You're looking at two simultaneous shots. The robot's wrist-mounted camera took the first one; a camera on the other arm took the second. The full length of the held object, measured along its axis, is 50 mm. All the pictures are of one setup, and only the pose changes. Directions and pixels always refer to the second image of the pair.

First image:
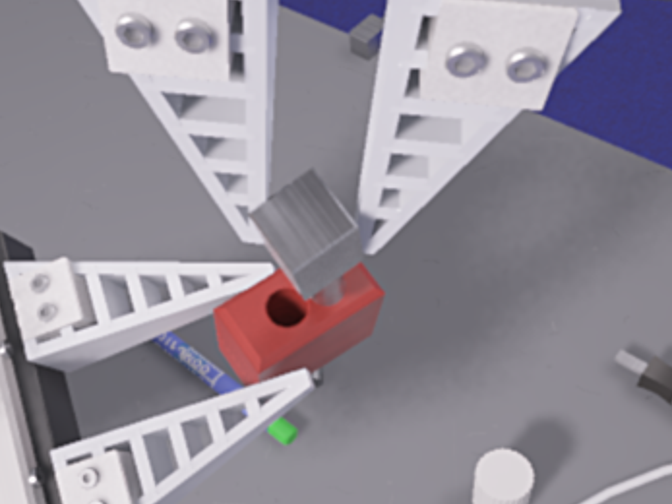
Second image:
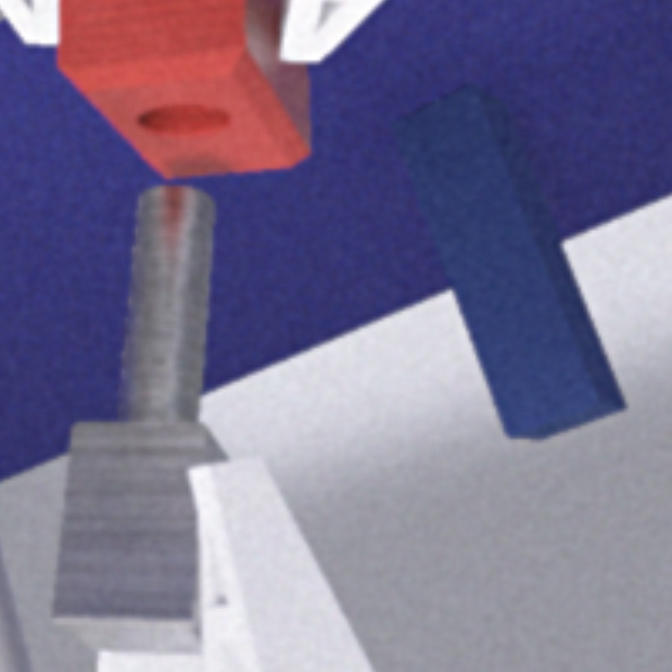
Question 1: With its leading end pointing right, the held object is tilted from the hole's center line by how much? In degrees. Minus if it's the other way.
5
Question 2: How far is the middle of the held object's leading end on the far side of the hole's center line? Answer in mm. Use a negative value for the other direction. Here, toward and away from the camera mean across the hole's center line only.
9.4

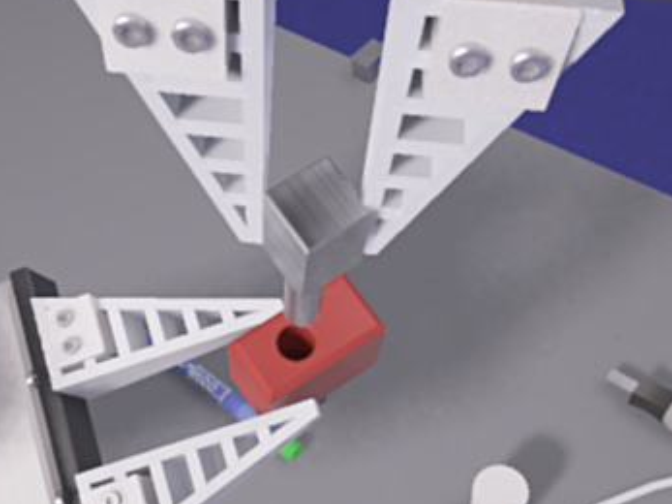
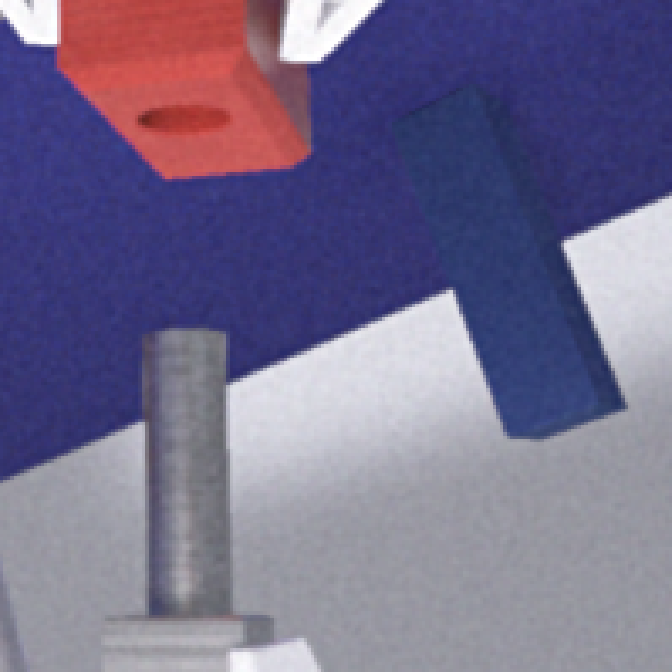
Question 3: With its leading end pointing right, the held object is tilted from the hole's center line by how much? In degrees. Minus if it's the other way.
0
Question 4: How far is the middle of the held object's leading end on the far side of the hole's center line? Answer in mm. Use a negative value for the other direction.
0.6

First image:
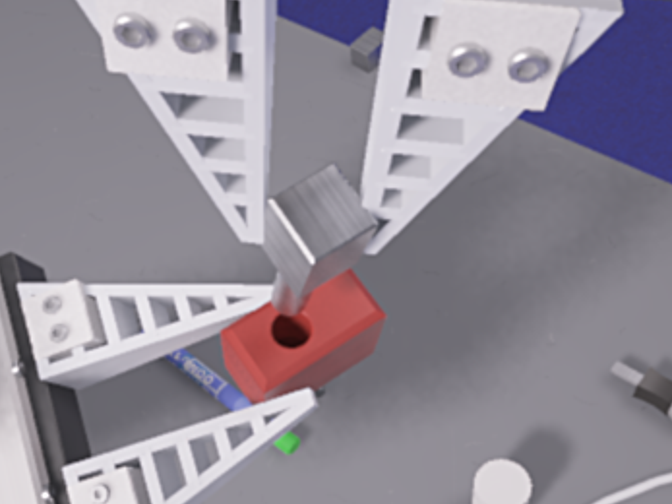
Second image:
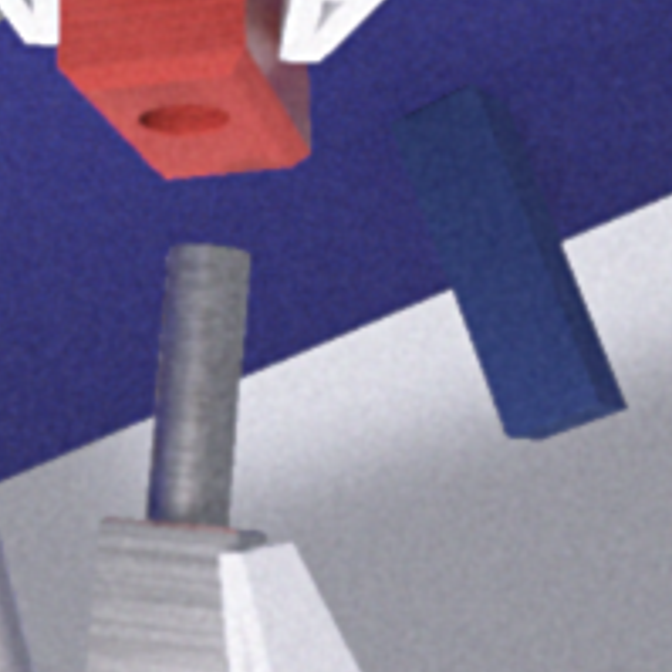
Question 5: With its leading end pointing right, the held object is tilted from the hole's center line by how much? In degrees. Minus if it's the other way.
6

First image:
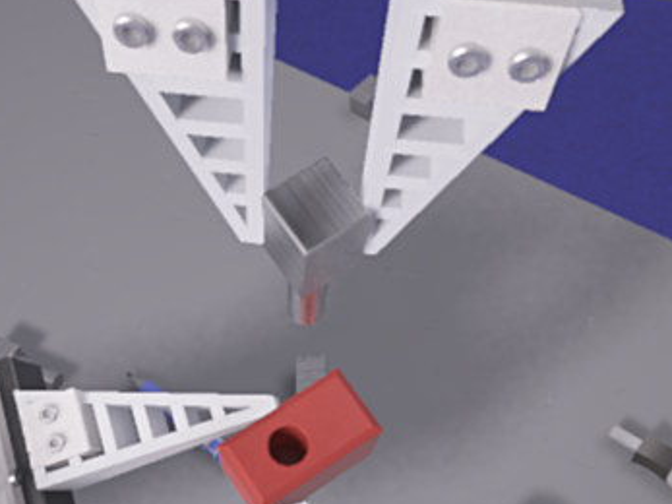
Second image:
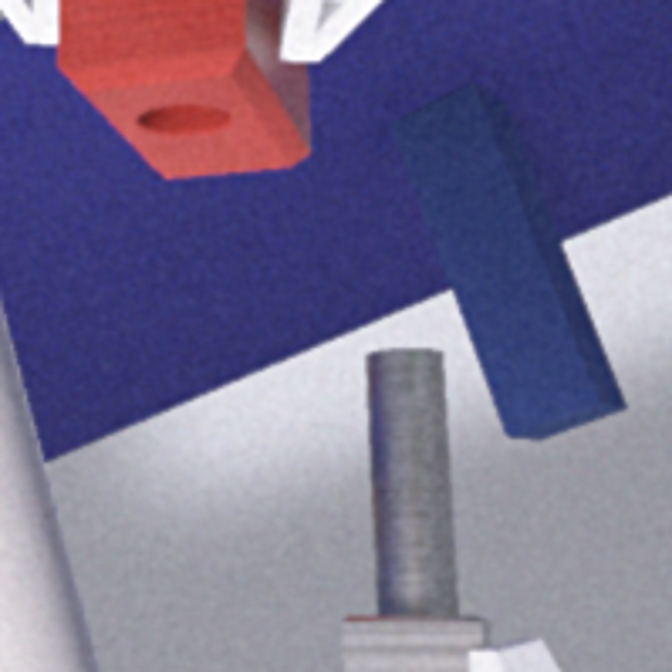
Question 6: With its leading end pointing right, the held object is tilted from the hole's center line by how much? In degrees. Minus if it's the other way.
0
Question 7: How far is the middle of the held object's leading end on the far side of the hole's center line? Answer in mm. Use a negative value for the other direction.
14.1
